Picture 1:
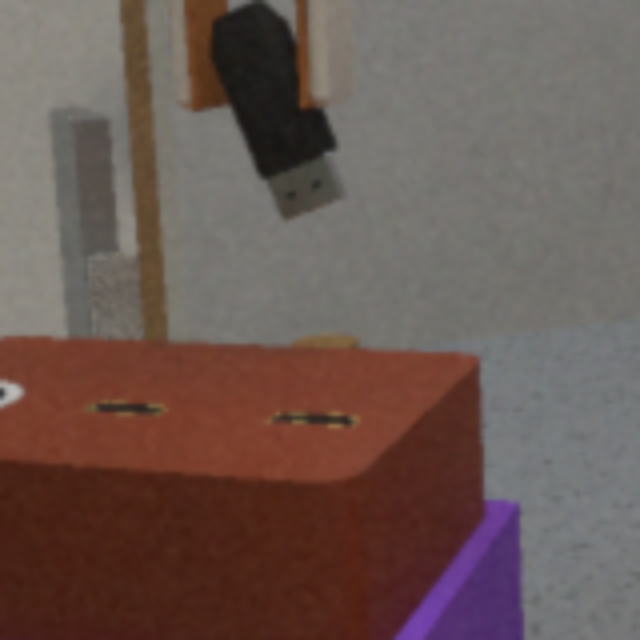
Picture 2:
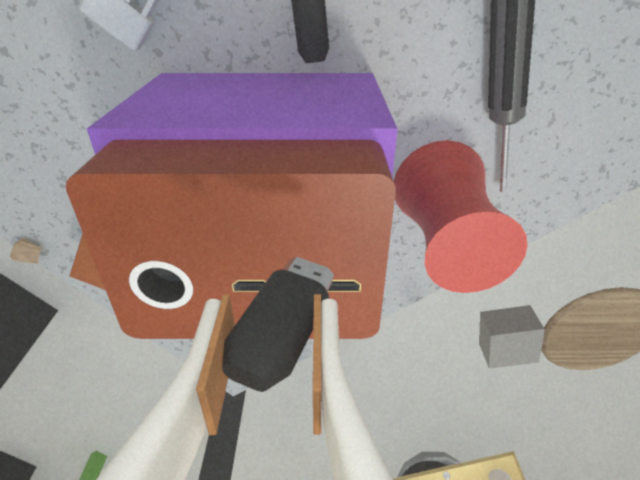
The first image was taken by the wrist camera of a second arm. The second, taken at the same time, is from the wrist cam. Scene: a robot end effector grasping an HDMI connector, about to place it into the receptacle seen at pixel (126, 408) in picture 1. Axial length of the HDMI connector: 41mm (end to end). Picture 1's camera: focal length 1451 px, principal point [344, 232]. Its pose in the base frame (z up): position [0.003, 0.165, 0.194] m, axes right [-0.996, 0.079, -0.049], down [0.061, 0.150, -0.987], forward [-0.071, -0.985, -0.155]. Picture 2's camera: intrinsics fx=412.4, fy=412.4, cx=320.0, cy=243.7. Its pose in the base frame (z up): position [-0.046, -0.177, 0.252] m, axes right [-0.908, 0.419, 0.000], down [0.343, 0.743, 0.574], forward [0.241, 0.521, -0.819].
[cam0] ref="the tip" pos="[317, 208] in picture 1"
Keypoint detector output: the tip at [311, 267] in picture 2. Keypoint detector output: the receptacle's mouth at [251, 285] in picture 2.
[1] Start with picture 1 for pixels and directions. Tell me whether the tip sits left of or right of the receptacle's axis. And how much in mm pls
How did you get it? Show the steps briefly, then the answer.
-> Tip at [317, 208], receptacle at [126, 408]
Gap along the axis ≈ 31.3 mm
Pushed straight in, it lands at [326, 366]
Its miss has a component of 201.5 px right
Scale that way ≈ 5.36 px/mm
Offset = 201.5 / 5.36 = 37.6 mm
=> right, 37.6 mm
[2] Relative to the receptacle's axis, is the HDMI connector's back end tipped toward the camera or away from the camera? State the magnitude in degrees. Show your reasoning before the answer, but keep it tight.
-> If it were straight, the HDMI connector would be seen about 82° from end-on
It's seen about 89° from end-on
Its back end leans 89 - 82 = 7° away from the camera, so its tip points toward the camera
=> away, 7°
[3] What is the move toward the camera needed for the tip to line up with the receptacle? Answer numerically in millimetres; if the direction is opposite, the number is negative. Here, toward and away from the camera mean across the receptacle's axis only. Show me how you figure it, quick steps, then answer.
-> Picture 1: tip at [317, 208], receptacle at [126, 408]
Picture 2: tip at [311, 267], receptacle at [251, 285]
Let g be the gap along the axis, d the offset away from picture 1's camera, and s the offset to the right in picture 1
s ≈ 37.6 mm
In picture 1 it looks 34.7 mm out along the axis: 0.97 g + 0.26 d - 0.02 s = 34.7
In picture 2 it looks -8.6 mm out along the axis: 0.67 g - 0.57 d - 0.48 s = -8.6
Solving: g = 31.2 mm, d = 20.1 mm
=> +20.1
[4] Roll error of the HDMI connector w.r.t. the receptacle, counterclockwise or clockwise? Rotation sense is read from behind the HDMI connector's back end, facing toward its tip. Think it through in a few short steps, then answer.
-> Across its tip, its midline runs from [288, 219] to [347, 196]
Matched to the receptacle, that would run from [286, 220] to [349, 195]
So it's rolled about 8° clockwise
=> clockwise
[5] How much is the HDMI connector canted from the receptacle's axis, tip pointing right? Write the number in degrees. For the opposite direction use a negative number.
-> +19
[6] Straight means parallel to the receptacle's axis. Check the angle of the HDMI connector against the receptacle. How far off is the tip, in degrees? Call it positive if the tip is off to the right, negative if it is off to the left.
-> +19°
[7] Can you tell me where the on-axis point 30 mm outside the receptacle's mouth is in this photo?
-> [113, 243]
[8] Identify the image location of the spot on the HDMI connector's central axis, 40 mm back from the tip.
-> [238, 13]
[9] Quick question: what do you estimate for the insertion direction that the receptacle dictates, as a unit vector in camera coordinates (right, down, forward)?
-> [0.05, 0.99, 0.15]
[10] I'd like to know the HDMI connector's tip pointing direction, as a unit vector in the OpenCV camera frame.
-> [0.38, 0.93, 0.04]
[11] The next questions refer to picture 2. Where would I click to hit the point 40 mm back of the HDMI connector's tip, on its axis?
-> [246, 375]
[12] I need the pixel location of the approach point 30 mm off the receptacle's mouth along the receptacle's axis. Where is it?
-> [239, 343]
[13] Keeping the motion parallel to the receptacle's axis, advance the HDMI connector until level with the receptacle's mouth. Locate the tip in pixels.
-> [313, 212]
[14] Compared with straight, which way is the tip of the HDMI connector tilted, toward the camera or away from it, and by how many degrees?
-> Toward the camera, 4°
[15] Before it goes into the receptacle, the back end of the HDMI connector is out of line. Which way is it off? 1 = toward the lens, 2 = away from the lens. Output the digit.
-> 2
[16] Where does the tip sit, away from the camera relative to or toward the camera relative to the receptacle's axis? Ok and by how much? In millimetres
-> toward, 37.9 mm
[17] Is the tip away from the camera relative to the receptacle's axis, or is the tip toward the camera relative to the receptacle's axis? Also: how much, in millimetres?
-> toward, 37.9 mm
